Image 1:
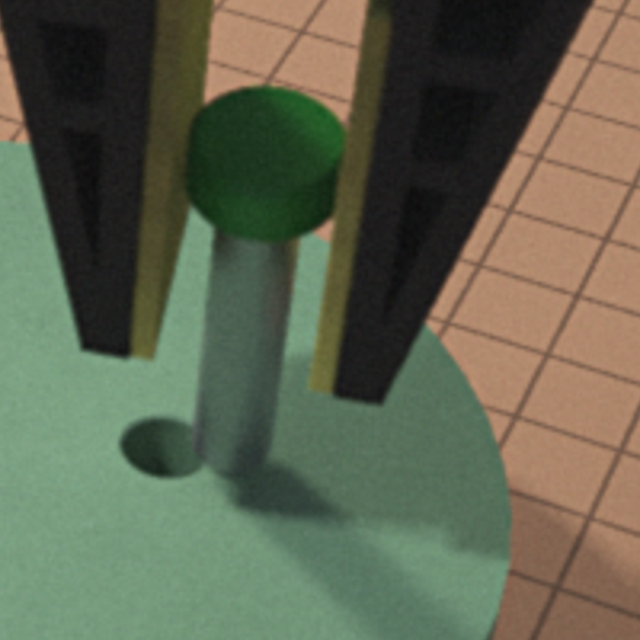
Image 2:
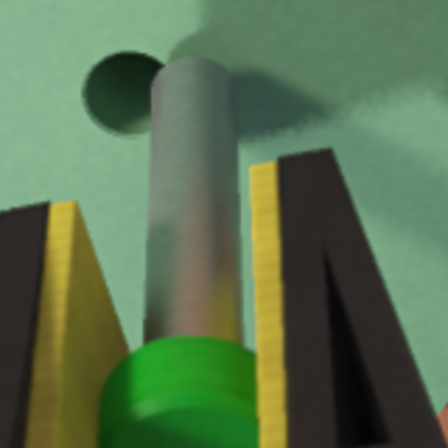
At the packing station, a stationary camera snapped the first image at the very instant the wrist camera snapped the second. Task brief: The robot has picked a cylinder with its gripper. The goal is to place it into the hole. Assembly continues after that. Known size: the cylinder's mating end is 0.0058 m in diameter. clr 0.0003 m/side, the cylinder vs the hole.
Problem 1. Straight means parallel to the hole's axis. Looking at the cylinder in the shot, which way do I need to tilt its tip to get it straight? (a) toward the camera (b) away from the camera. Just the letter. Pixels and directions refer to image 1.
a
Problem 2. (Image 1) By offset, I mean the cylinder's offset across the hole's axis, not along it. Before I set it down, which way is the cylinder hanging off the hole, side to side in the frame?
Right
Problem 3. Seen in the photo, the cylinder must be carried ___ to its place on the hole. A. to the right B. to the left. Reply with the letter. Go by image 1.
B
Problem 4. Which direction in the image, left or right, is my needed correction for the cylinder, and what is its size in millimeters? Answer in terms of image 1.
Left, 4.6 mm
